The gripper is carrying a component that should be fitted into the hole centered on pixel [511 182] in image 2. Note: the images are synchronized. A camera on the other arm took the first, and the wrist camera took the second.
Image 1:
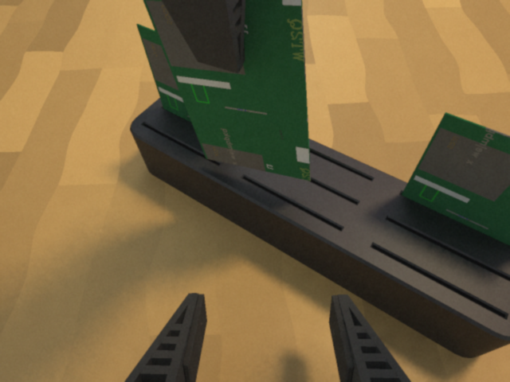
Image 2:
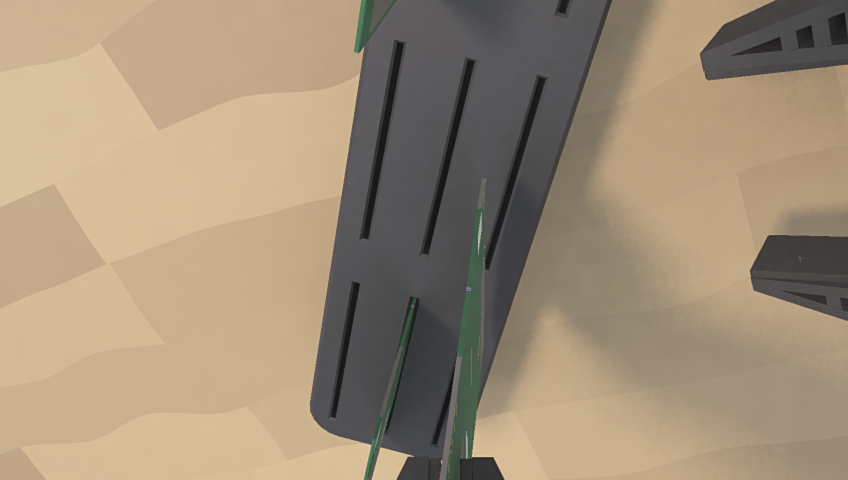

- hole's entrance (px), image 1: [289, 201]
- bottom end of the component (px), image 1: [255, 168]
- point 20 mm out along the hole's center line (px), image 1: [291, 175]
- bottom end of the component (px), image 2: [483, 267]
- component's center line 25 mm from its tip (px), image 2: [474, 340]
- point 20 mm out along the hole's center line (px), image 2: [506, 224]
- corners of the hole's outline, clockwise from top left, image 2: [538, 80], [545, 82], [489, 269], [483, 268]
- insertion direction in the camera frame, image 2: [0.16, -0.53, 0.83]
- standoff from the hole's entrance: 9.3 mm
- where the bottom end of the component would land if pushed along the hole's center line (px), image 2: [486, 247]
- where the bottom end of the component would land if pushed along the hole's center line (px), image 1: [256, 180]
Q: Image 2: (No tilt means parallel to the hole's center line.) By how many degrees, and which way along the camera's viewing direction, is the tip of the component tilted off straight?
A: 7° toward the camera
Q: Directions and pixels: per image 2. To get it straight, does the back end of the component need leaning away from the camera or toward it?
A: Toward the camera
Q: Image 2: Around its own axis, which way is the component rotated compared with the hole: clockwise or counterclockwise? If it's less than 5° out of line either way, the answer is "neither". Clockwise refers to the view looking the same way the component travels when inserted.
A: counterclockwise
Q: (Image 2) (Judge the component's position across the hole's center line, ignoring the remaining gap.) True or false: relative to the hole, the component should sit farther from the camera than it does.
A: False
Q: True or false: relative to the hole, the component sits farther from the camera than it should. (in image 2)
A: True
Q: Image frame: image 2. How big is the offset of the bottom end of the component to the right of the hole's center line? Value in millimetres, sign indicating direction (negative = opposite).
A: -3.8
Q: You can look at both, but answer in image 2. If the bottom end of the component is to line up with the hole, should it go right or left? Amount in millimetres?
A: 3.8 mm right
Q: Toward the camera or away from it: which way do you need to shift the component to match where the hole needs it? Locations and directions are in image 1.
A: Toward
